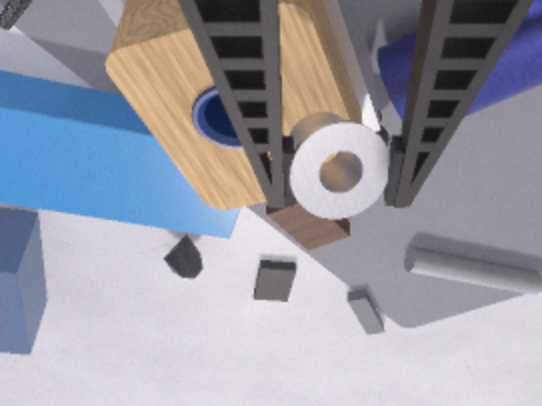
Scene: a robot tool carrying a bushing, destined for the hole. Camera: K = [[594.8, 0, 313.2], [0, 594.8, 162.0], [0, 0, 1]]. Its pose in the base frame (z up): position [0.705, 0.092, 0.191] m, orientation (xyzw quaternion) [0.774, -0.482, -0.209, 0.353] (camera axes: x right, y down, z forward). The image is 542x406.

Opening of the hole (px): (236, 120)
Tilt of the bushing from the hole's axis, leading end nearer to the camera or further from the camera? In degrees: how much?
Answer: Further, 27 deg
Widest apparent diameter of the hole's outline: 65 px
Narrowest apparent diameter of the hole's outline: 46 px
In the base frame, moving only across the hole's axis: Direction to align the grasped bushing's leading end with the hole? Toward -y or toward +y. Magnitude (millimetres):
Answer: +y, 17 mm
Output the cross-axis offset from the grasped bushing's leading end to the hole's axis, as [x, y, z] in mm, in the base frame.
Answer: [-18.8, 17.0, 0.0]
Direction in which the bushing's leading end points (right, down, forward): [-0.25, -0.37, 0.90]
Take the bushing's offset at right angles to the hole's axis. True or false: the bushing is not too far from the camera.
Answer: True
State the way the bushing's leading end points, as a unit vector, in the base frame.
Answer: [-0.48, 0.02, -0.87]
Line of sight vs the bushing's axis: 25 deg
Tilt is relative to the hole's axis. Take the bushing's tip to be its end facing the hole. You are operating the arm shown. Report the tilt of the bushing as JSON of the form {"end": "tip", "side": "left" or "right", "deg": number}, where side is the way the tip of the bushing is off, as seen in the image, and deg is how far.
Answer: {"end": "tip", "side": "left", "deg": 12}
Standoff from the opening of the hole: 19 mm
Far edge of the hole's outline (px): (236, 142)
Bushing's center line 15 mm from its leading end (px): (337, 166)
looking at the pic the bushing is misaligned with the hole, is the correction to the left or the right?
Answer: to the left
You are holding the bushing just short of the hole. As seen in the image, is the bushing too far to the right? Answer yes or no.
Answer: Yes
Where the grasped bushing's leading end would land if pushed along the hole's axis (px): (318, 95)
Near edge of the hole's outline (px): (235, 96)
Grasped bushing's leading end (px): (320, 144)
